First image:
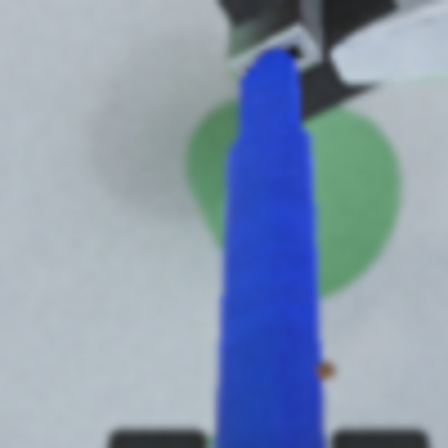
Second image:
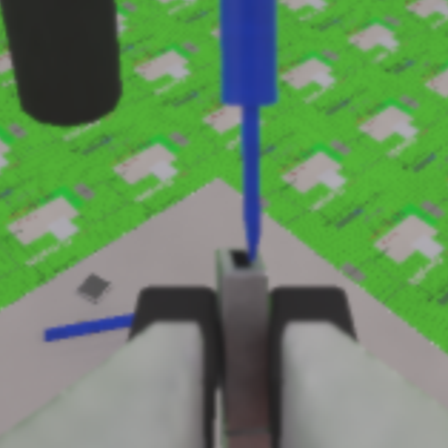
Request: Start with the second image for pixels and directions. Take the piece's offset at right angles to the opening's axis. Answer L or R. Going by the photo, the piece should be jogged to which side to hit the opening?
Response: L
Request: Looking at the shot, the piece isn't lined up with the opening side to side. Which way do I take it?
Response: Left
